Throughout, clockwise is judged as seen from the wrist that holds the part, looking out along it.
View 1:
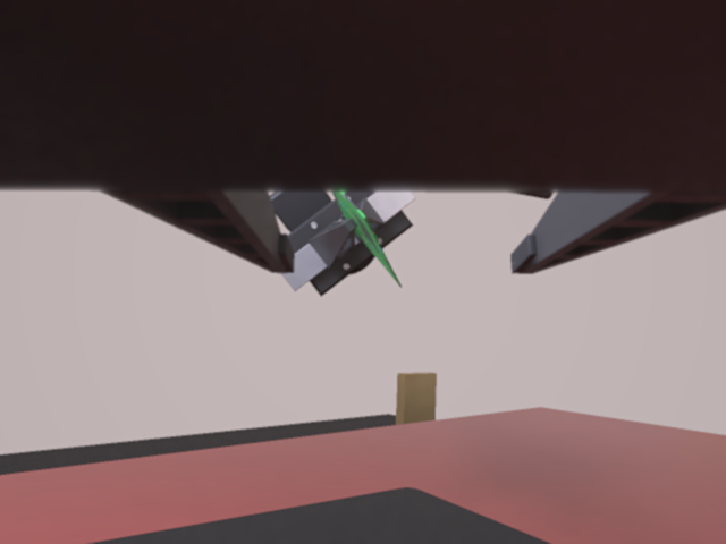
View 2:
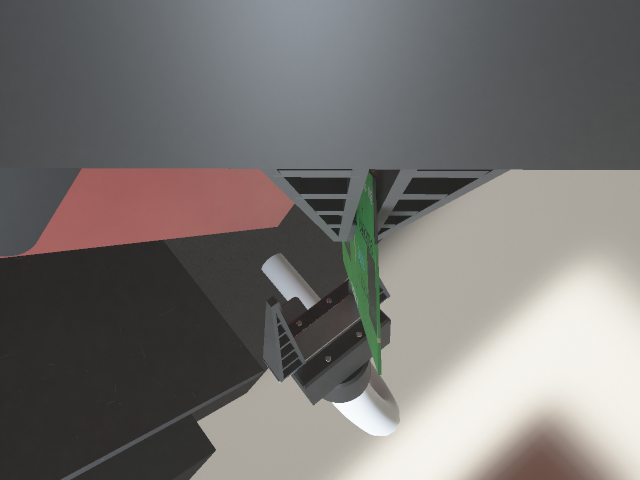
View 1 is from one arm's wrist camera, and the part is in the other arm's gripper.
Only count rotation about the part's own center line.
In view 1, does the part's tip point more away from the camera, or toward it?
Toward
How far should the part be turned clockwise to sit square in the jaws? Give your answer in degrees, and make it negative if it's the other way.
4
